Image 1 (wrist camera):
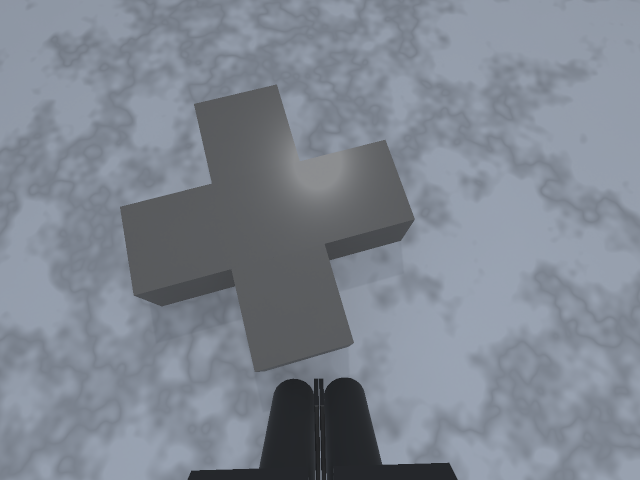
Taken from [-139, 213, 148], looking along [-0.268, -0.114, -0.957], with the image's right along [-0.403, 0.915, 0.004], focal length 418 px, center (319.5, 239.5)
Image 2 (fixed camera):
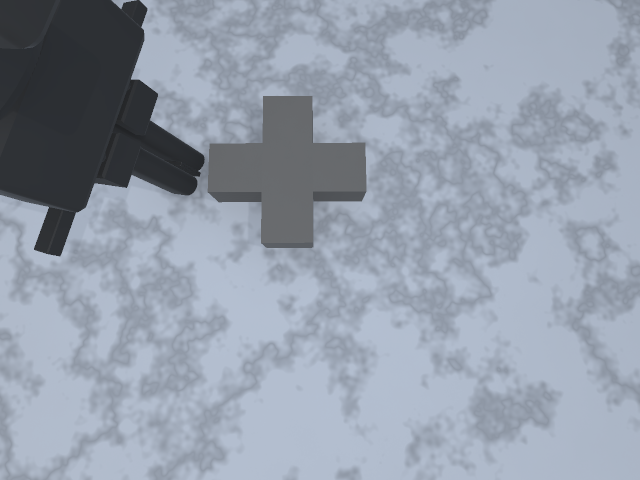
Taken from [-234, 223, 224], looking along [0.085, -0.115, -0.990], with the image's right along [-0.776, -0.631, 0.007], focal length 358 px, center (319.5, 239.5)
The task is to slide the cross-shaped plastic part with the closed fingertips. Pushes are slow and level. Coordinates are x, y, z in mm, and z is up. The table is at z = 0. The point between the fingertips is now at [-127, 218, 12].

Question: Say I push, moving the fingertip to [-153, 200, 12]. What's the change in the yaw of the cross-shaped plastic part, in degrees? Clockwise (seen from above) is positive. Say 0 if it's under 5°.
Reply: 0

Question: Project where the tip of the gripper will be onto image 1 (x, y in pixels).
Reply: [301, 309]
